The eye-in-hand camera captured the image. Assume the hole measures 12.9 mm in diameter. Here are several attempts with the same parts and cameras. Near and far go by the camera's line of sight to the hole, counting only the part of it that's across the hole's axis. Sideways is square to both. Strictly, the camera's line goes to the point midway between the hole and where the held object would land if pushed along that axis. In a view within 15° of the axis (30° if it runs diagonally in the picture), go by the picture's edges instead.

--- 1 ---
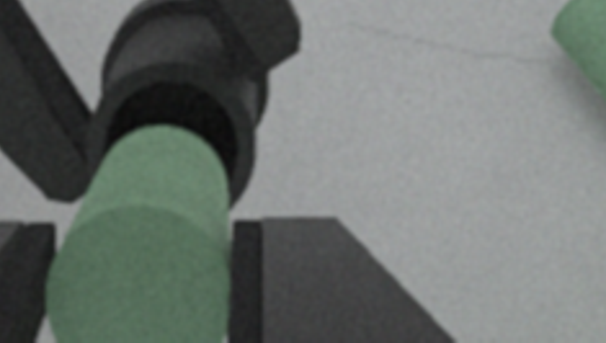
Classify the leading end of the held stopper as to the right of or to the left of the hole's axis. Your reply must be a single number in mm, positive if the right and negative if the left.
0.0
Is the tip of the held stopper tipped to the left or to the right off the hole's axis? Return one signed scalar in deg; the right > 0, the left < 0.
0.0
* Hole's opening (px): (171, 148)
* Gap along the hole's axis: 12.7 mm

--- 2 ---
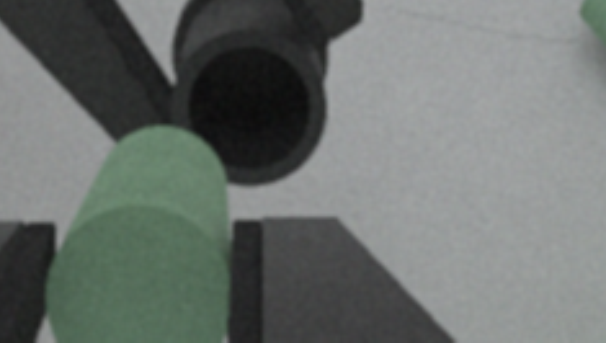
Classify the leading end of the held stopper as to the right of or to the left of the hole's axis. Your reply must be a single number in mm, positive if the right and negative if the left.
-7.3
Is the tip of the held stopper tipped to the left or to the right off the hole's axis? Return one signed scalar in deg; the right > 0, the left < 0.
0.0
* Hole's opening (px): (249, 108)
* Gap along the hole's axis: 24.8 mm

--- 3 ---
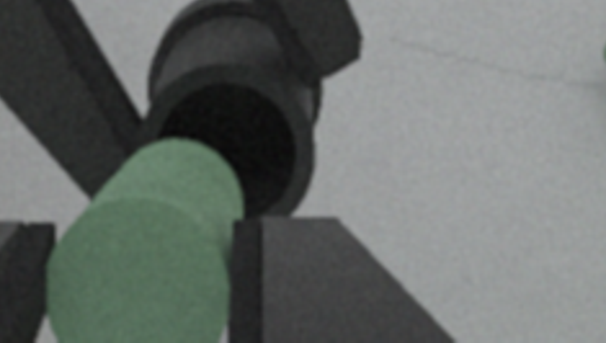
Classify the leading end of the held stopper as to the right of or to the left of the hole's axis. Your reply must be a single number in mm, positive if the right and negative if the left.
-3.5
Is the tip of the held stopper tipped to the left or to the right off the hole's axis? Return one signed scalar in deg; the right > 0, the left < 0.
3.5
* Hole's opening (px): (226, 153)
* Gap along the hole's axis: 7.5 mm

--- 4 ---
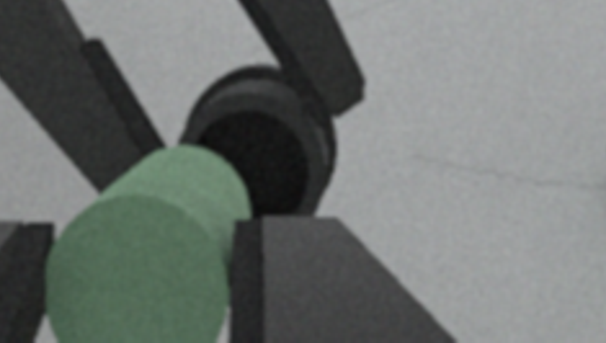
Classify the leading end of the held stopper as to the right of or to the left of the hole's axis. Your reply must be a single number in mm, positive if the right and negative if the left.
-4.0
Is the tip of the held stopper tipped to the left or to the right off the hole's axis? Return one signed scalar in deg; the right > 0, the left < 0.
3.1
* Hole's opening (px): (248, 172)
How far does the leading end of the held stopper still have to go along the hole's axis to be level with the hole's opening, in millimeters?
Hard to tell from nearly end-on: probably 16 to 32 mm. A look from the side would settle it.

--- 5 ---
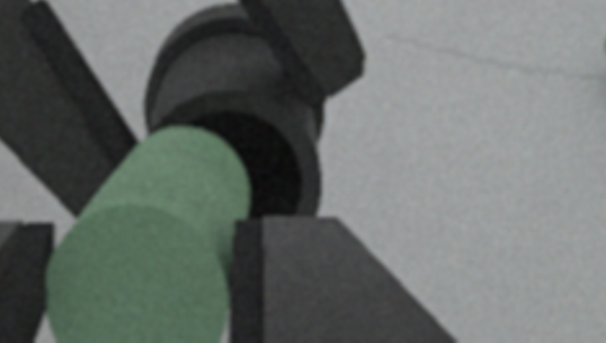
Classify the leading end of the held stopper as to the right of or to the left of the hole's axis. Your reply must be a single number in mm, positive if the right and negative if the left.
-3.9
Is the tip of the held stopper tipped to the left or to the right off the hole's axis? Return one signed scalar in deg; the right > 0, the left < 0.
5.7
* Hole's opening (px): (229, 183)
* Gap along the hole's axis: 3.0 mm

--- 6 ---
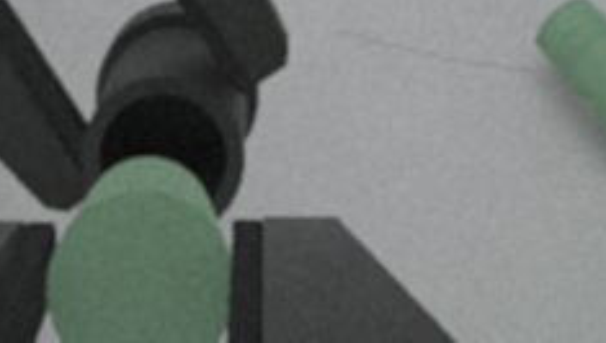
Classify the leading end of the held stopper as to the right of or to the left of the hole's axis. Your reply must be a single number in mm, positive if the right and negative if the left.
0.0
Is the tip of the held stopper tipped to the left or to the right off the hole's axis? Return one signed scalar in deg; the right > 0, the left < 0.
-1.3
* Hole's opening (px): (162, 158)
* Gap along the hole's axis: 18.7 mm

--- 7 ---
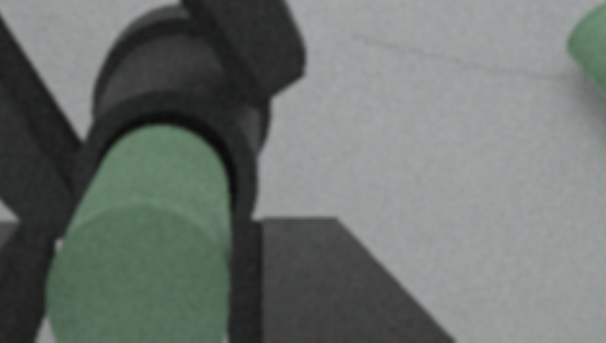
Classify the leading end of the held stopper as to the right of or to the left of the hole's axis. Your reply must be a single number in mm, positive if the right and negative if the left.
-0.2
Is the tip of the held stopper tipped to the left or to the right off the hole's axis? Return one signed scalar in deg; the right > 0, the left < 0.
0.0
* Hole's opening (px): (166, 183)
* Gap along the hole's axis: 3.0 mm

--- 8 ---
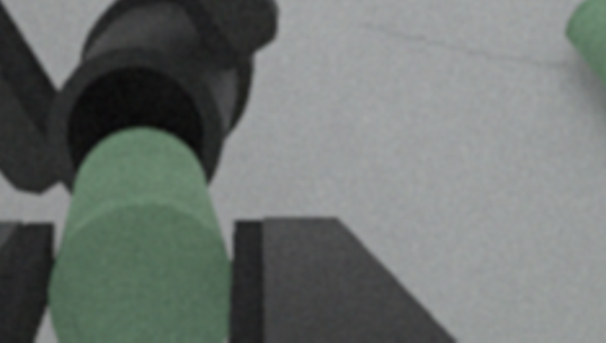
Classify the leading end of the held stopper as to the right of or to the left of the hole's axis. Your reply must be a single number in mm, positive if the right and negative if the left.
2.6
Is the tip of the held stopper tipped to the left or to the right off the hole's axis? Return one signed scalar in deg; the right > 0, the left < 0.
-7.3
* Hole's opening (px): (134, 135)
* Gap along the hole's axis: 8.2 mm
